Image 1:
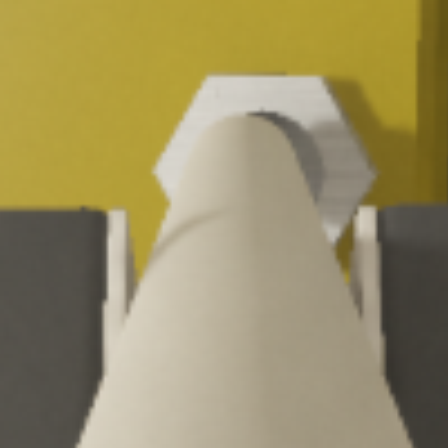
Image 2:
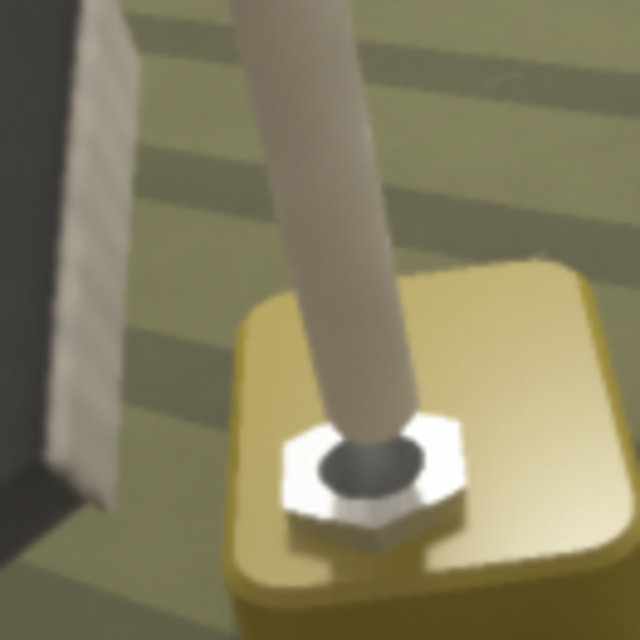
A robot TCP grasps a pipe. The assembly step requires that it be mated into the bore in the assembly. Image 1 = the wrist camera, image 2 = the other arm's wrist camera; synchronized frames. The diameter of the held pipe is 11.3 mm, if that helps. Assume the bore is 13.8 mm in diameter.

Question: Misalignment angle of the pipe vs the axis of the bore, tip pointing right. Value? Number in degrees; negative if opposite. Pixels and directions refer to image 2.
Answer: +1
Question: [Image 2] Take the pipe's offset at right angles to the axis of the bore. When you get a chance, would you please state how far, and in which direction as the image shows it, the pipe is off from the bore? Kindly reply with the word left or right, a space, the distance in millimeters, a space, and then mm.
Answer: right 1 mm
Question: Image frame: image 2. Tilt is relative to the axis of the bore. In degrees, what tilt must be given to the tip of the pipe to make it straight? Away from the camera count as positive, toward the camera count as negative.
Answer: -13°
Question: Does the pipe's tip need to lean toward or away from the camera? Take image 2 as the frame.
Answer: It needs to lean toward the camera.
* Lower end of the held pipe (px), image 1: (242, 168)
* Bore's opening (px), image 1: (262, 173)
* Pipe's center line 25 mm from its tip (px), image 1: (242, 193)
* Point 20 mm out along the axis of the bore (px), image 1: (220, 190)
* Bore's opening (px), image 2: (371, 464)
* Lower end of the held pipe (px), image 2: (372, 407)
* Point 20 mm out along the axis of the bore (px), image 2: (347, 329)
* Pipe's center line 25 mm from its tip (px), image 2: (340, 258)
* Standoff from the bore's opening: 8 mm
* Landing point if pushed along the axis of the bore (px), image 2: (381, 461)
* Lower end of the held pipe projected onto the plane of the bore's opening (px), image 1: (258, 162)
